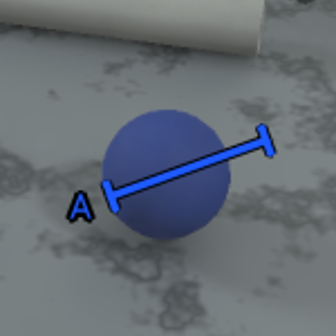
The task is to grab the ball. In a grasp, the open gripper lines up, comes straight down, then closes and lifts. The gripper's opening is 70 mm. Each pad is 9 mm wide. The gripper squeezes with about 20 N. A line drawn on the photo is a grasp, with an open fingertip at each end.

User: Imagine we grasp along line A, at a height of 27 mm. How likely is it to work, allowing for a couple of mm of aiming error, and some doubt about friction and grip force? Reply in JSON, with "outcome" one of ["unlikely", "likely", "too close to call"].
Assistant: {"outcome": "likely"}
